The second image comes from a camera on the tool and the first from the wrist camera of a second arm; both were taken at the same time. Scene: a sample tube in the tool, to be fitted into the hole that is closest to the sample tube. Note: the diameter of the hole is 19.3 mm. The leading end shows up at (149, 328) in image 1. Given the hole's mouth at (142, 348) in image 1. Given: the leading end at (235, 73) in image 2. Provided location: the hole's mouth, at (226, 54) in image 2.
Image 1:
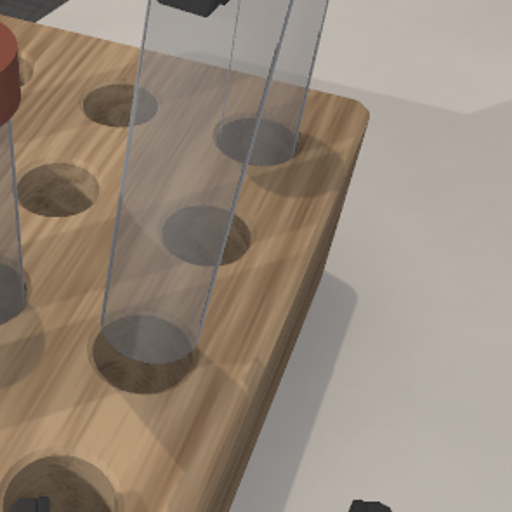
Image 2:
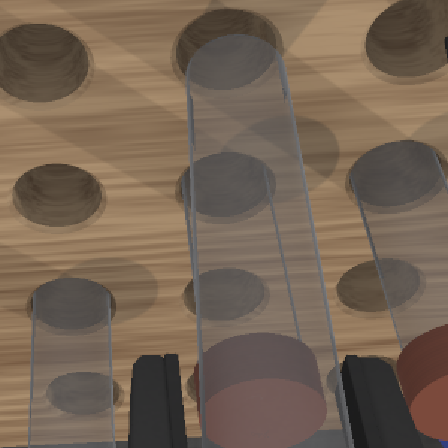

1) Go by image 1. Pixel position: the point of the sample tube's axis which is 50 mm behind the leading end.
(198, 96)
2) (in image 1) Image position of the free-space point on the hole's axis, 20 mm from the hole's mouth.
(148, 277)
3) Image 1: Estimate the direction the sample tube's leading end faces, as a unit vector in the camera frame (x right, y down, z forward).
[-0.06, 0.68, 0.73]
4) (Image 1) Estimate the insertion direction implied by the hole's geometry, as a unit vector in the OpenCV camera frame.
[0.03, 0.67, 0.74]
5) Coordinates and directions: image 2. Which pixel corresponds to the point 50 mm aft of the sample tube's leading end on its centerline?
(256, 266)
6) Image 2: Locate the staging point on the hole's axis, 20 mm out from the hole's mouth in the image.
(239, 122)
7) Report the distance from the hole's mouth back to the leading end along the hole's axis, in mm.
7 mm
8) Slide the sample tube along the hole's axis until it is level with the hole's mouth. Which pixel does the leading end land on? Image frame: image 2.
(230, 49)
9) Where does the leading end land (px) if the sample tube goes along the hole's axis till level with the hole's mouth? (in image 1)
(147, 353)
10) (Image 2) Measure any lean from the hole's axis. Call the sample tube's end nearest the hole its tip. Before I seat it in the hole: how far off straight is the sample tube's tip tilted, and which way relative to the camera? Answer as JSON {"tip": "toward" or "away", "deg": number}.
{"tip": "away", "deg": 4}
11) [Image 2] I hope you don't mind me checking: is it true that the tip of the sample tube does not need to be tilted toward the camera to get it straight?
No
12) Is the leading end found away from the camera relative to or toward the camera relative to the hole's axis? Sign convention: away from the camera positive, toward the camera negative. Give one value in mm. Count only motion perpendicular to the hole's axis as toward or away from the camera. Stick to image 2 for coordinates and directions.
-1
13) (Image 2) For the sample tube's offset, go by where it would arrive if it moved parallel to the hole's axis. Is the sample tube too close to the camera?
Yes.
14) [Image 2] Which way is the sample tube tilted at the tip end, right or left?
Right
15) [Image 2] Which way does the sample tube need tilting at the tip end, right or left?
Left
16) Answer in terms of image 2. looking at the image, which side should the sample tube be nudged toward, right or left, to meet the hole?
left
